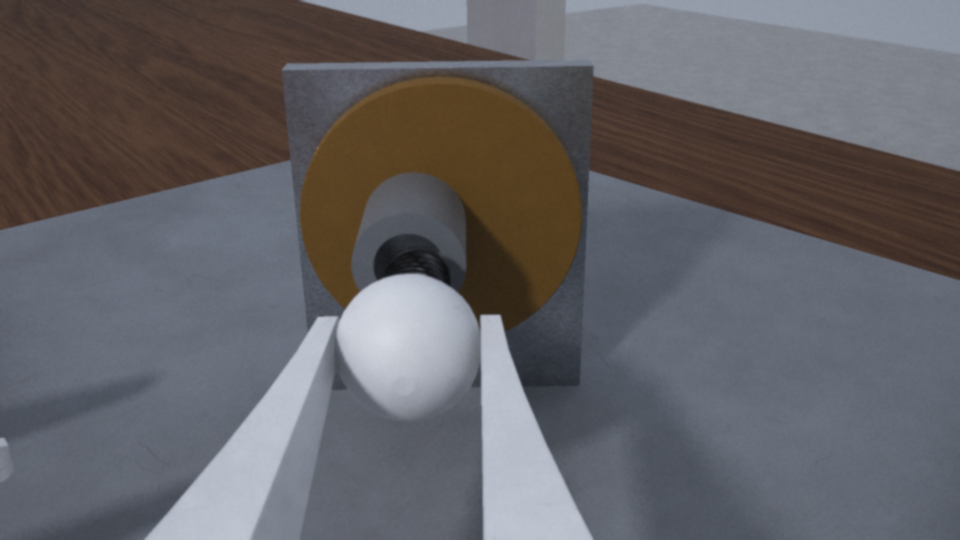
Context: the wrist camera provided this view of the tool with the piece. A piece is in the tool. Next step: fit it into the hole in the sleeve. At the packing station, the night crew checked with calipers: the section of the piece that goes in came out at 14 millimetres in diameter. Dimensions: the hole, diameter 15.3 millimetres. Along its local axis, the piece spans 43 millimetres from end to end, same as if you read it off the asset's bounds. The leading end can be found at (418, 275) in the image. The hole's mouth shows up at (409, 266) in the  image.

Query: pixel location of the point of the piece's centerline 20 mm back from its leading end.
(412, 320)

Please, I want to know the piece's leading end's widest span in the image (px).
64

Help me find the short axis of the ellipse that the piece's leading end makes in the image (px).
57

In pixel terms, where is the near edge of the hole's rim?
(412, 234)

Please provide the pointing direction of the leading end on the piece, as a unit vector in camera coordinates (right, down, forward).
[0.00, -0.42, 0.91]

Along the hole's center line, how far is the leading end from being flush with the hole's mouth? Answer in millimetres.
5.2 mm

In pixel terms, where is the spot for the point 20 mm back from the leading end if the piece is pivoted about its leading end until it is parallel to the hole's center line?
(413, 320)

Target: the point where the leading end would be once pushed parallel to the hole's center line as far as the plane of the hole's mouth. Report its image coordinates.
(419, 265)

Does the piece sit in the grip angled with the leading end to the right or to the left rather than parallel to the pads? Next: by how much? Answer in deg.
0 degrees

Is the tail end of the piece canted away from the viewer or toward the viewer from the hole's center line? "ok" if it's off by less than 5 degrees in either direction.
ok

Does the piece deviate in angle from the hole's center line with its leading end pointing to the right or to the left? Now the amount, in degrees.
1 degree right

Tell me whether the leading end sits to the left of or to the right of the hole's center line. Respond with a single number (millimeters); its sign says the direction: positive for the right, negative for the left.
2.1

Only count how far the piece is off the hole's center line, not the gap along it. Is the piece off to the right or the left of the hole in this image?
The right

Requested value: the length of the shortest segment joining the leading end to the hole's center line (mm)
2.2
